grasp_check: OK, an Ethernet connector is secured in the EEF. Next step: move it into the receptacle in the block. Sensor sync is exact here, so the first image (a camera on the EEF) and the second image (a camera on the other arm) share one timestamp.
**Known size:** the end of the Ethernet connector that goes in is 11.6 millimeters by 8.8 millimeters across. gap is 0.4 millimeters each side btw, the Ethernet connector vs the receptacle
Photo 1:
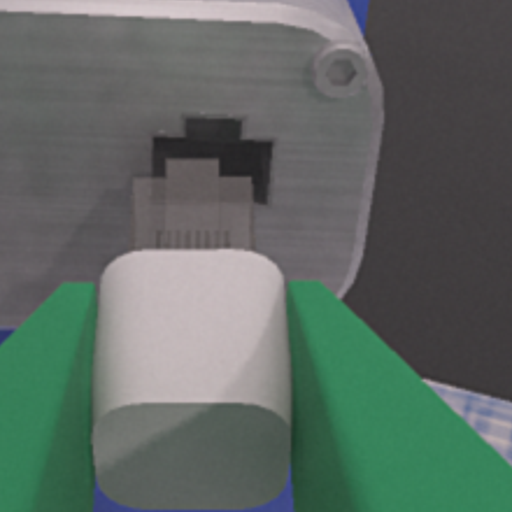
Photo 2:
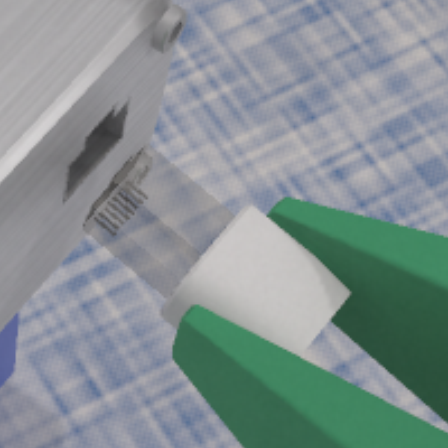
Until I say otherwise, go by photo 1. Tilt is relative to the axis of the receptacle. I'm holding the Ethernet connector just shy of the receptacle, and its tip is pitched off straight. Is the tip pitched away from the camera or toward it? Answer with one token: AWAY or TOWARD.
TOWARD

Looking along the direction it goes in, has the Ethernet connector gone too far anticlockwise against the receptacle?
Yes

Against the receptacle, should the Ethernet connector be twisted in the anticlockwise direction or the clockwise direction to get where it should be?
clockwise

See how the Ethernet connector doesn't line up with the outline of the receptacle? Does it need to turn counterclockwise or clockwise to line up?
clockwise

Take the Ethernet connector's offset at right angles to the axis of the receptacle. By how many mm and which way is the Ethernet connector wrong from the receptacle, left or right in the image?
1.9 mm left

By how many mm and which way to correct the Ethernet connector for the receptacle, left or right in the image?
1.9 mm right

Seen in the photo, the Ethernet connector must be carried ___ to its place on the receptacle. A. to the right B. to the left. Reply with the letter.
A

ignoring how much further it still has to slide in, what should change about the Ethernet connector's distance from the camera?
make it closer

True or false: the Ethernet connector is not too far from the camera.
False

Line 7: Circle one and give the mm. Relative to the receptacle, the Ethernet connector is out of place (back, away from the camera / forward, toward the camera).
Back, away from the camera, 1.3 mm
